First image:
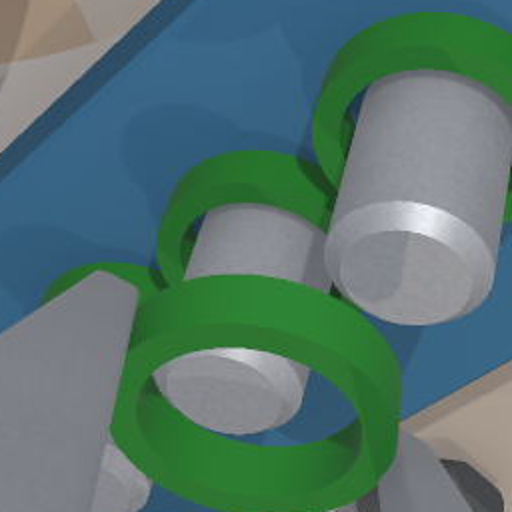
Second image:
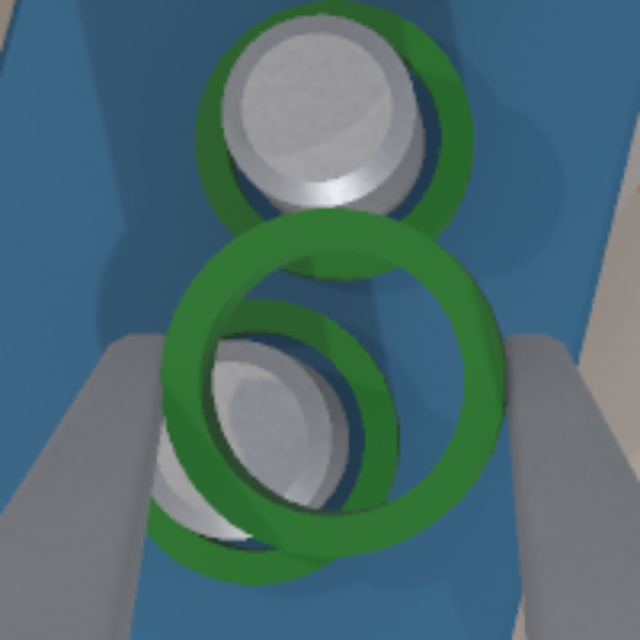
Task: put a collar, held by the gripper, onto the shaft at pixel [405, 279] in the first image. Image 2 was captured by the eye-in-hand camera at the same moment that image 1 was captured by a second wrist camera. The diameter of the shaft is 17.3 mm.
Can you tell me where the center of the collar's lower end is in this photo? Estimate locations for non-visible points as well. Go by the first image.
(258, 374)

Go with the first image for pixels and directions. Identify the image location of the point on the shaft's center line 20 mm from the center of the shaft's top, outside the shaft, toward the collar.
(373, 434)

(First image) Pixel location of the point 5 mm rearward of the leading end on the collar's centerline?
(250, 416)

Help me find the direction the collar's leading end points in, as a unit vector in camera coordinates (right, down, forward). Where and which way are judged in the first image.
[0.15, -0.67, 0.73]

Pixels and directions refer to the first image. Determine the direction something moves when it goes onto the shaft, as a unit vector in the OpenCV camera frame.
[0.21, -0.67, 0.71]

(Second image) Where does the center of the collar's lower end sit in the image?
(340, 380)

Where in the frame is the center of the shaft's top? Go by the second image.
(230, 438)

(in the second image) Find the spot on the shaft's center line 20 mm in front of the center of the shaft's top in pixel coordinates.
(201, 436)

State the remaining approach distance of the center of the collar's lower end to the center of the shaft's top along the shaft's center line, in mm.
15.7 mm

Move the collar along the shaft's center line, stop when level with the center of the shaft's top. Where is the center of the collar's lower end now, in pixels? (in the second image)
(353, 386)

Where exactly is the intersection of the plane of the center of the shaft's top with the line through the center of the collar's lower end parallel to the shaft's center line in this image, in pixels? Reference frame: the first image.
(292, 258)

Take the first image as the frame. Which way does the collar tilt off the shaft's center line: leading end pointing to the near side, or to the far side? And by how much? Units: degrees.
1 degree to the far side

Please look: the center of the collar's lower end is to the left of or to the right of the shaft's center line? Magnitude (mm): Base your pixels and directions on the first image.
11.5 mm left

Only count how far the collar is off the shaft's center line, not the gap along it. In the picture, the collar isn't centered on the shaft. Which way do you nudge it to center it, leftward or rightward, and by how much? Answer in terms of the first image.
Rightward, 11.5 mm

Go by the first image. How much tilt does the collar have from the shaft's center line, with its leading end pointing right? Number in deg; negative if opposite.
-4

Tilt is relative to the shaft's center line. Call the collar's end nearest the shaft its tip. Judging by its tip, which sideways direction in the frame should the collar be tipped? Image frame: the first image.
Right
